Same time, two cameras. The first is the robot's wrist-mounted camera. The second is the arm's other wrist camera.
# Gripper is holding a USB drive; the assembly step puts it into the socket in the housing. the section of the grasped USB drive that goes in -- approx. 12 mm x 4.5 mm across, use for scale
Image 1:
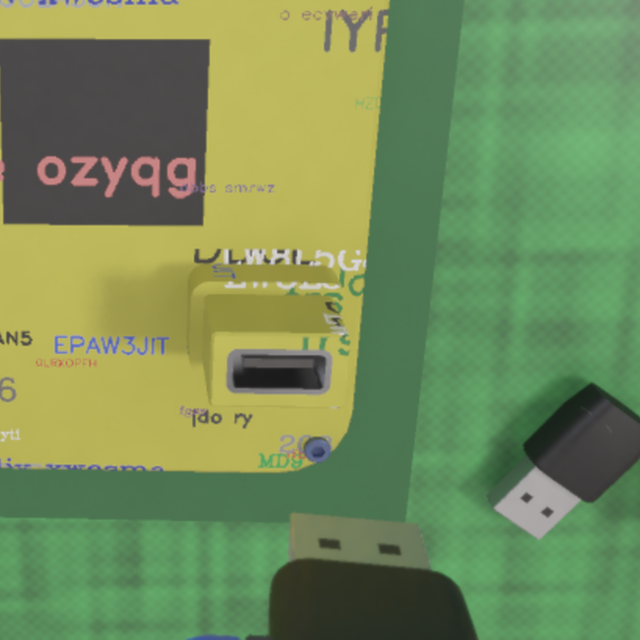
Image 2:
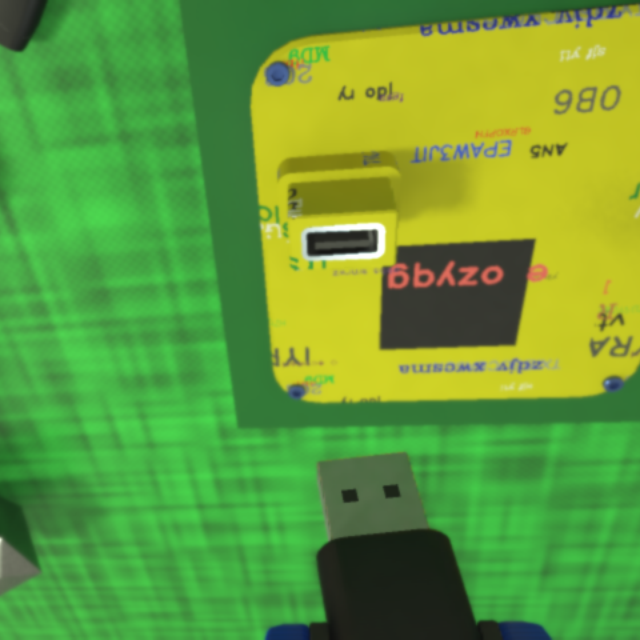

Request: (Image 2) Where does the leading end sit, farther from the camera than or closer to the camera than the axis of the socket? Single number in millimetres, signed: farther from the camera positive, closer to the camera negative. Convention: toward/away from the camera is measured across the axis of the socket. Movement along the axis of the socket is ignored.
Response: 7
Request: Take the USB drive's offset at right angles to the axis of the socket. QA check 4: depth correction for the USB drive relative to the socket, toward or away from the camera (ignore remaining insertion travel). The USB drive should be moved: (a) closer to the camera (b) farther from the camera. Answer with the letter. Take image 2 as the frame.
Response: a
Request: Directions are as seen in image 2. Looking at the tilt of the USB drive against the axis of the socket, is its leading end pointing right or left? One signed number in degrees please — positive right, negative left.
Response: -7
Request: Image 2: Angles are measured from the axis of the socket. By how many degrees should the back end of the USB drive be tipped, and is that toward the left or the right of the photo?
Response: 7°, toward the left.
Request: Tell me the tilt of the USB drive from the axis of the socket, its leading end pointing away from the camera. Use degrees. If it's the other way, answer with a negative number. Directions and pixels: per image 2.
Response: -9
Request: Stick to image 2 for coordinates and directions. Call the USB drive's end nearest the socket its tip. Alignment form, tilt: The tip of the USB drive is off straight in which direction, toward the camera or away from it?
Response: The tip is off straight by 9° toward the camera.
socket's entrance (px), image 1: (278,371)
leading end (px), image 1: (352,538)
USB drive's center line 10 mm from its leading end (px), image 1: (362,595)
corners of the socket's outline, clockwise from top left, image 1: (233,354), (326,355), (323,389), (231,388)
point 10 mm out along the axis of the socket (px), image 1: (289,409)
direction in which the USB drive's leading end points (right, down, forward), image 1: [0.16, -0.17, 0.97]
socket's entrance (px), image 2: (342,242)
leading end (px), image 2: (360,464)
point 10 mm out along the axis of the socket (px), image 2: (346,274)
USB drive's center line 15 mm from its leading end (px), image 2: (386,572)
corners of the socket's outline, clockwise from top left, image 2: (306,232), (379,227), (378,253), (307,256)
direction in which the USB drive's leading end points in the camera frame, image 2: [-0.05, -0.72, 0.70]
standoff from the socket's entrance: 45 mm
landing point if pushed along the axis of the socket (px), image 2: (341,273)
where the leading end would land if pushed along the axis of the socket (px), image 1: (283,328)
